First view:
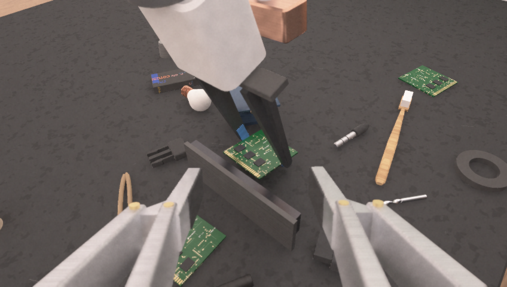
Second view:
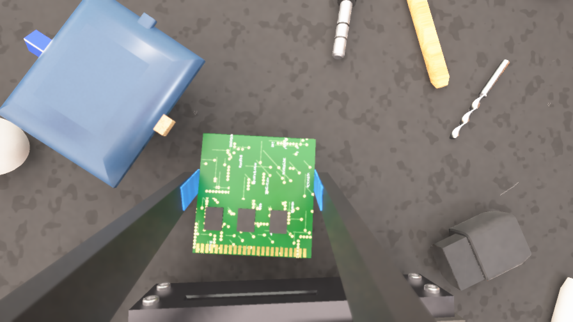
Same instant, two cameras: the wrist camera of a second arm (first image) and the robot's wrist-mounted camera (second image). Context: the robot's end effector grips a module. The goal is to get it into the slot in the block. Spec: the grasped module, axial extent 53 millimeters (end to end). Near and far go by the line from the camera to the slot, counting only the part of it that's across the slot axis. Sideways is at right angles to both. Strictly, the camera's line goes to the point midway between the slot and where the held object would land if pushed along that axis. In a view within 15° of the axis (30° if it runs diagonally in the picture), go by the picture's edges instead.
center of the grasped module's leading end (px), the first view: (240, 165)
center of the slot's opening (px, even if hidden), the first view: (229, 168)
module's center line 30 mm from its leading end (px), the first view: (263, 150)
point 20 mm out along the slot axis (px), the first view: (244, 156)
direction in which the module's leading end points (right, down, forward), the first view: [-0.73, 0.44, -0.53]
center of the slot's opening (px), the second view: (252, 295)
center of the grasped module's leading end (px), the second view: (252, 255)
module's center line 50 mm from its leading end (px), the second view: (259, 142)
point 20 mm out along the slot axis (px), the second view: (252, 245)
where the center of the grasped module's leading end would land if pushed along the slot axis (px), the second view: (252, 287)
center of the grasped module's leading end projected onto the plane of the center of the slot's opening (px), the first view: (229, 173)
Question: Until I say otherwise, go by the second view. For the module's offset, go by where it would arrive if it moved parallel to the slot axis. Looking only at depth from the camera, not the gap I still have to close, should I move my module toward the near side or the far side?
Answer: Toward the near side.
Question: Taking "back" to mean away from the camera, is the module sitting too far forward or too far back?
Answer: too far back
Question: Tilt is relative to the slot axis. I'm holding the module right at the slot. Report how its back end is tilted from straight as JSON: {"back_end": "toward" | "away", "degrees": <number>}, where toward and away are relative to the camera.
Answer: {"back_end": "away", "degrees": 4}
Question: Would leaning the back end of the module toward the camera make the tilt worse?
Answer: No
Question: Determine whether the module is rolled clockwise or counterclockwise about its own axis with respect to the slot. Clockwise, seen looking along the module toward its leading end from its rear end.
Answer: clockwise
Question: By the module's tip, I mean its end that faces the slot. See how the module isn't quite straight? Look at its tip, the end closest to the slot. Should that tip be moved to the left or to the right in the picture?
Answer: Right
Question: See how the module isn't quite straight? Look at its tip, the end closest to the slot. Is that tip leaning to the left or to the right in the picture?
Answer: Left
